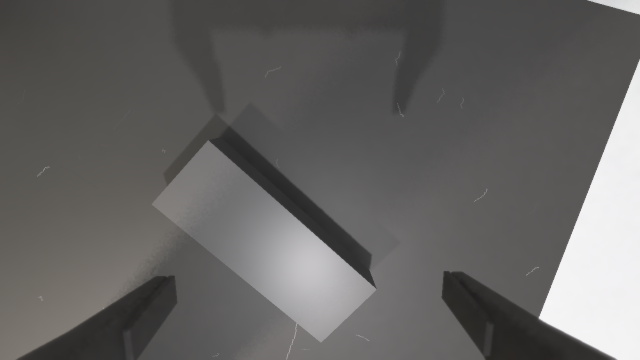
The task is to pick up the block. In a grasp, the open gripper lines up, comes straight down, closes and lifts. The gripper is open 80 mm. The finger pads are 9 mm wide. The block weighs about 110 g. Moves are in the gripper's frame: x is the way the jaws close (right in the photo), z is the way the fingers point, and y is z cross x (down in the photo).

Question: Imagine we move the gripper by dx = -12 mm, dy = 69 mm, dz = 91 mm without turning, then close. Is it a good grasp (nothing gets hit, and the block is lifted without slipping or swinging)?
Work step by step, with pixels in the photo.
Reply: Open fingertips: (225, 314) and (355, 311)
Their height above the table: 5 mm
Way in: clear.
The fingers overlap it by 17 mm from their tips.
They meet a corner or a slope.
That's too steep for friction to hold.
Answer: No
